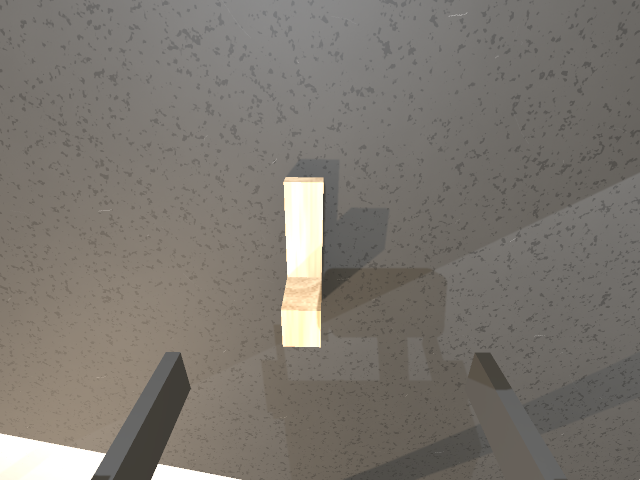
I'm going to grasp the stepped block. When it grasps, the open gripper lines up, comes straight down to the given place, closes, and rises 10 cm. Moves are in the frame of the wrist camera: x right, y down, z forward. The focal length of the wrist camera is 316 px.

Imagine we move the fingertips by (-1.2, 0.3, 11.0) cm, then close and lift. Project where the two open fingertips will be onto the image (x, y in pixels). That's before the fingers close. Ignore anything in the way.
(236, 308) and (375, 308)

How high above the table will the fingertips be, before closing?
5.8 cm

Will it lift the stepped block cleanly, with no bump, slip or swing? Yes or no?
No
